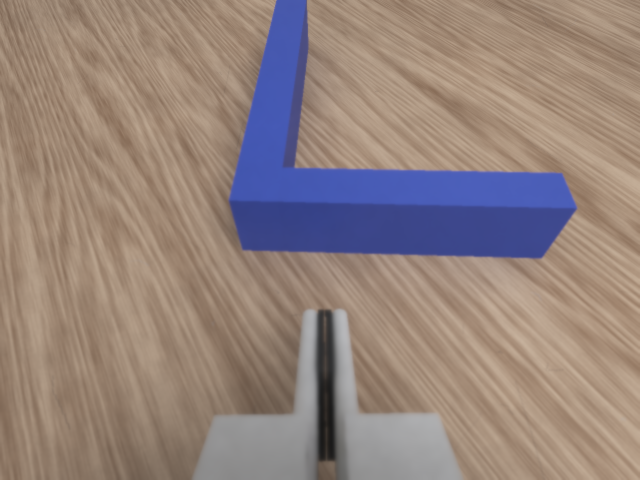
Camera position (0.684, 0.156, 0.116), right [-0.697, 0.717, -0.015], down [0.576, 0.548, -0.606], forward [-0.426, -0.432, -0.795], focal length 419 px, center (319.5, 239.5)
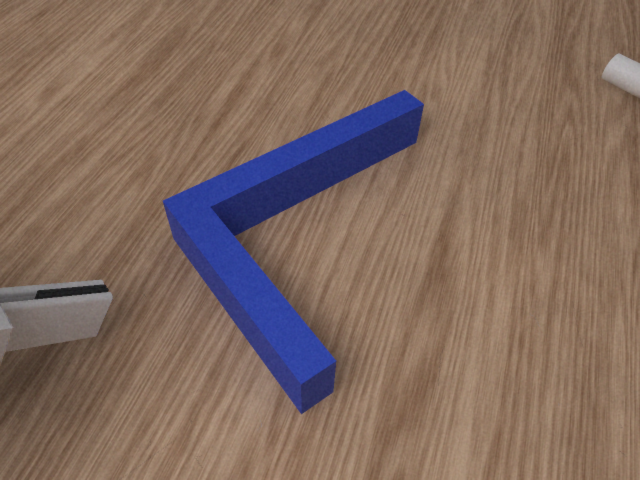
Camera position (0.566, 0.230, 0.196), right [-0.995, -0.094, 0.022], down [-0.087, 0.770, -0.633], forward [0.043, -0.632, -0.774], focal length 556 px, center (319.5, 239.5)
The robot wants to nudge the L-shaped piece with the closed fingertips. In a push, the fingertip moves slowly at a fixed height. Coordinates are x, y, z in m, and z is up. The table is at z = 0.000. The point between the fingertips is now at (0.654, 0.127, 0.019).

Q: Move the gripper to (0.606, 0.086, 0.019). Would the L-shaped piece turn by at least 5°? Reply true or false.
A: false

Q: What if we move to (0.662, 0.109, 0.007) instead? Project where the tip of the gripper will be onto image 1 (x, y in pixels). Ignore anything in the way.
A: (261, 340)

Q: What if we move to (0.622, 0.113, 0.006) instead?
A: (363, 264)
